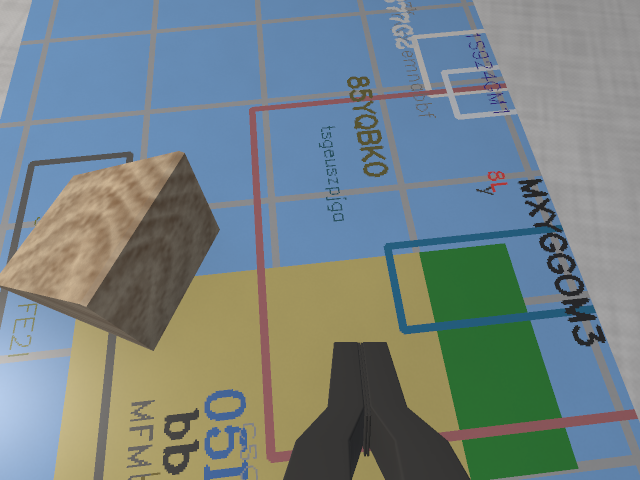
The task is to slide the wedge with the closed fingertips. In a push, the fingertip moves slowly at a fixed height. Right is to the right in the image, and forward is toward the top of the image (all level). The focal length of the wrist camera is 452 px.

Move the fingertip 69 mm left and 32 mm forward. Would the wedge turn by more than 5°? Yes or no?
No
